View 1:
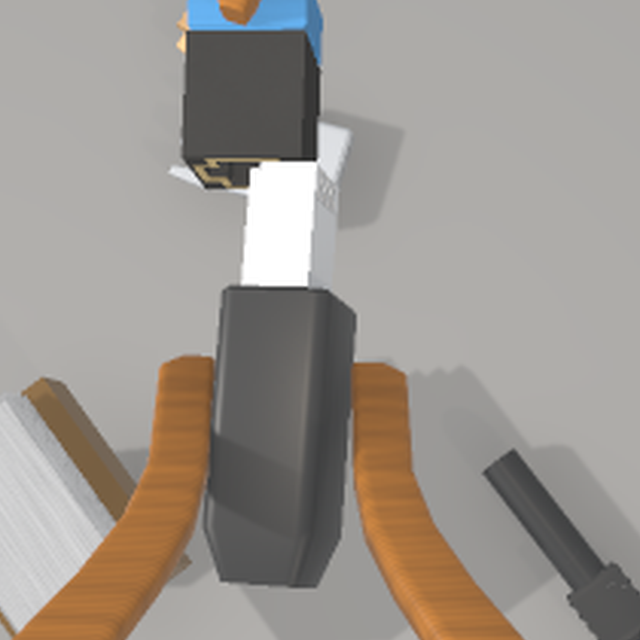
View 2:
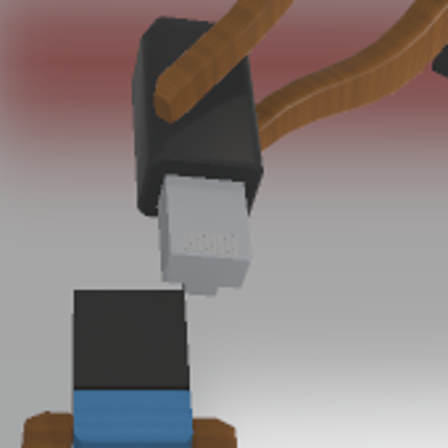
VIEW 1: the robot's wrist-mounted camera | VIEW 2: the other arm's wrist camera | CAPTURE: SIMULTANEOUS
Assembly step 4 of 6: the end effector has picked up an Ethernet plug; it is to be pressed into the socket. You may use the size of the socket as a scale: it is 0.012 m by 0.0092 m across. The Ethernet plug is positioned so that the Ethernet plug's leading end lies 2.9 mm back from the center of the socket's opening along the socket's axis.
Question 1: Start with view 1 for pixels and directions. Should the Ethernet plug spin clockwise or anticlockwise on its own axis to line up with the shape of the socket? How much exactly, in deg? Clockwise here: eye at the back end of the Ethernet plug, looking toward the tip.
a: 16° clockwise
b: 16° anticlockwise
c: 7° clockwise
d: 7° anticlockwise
c

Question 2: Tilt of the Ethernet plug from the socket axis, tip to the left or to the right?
Right

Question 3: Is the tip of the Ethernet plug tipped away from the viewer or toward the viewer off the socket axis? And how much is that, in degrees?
Toward, 1°

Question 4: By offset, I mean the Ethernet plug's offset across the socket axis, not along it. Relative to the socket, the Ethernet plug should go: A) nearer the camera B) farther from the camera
B

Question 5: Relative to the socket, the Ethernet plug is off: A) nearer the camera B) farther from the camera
A
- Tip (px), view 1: [301, 173]
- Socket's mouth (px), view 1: [251, 173]
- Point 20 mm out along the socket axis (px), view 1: [244, 330]
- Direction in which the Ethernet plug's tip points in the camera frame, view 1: [0.07, -0.99, 0.12]
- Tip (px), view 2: [207, 271]
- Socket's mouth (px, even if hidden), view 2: [126, 321]
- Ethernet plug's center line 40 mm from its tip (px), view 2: [189, 76]
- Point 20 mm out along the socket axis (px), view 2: [123, 214]
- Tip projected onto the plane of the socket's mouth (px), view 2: [208, 288]
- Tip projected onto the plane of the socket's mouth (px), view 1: [302, 149]
